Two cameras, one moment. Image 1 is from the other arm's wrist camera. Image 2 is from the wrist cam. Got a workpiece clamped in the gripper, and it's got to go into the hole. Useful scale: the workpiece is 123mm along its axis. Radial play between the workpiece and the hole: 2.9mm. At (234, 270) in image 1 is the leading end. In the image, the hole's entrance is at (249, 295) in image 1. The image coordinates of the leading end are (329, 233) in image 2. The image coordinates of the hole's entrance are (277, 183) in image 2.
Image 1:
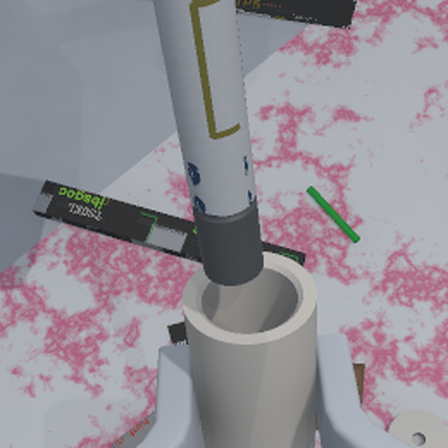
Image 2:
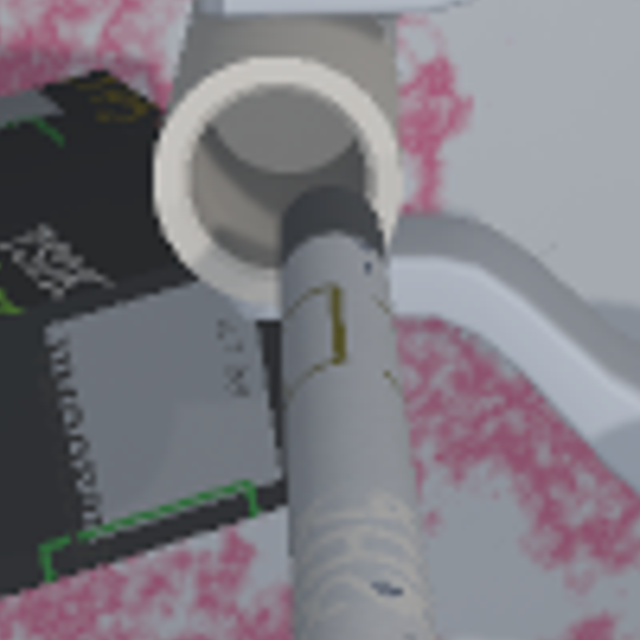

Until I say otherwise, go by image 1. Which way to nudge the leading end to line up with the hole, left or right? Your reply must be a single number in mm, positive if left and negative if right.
-1.7
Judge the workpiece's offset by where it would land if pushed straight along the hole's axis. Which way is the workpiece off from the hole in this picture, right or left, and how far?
Left, 1.7 mm
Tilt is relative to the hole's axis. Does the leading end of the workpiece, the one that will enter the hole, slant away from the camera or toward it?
away
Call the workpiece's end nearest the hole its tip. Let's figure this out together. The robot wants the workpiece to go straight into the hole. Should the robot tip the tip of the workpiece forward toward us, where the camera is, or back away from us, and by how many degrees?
Forward toward us, 2.1 degrees.
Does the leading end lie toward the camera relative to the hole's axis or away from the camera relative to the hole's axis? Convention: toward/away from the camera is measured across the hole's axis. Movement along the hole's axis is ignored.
Toward
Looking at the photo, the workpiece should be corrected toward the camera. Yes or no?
No
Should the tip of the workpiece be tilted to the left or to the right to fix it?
The tip should be tilted to the left.
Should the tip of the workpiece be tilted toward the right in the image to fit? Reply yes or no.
no
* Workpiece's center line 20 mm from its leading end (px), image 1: (214, 139)
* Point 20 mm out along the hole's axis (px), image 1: (240, 175)
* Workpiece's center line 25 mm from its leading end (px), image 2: (339, 352)
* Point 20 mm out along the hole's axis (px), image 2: (270, 257)
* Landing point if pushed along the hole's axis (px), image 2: (330, 203)
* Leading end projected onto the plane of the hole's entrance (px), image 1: (238, 315)
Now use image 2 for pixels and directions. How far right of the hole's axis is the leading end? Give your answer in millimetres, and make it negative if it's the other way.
4.0
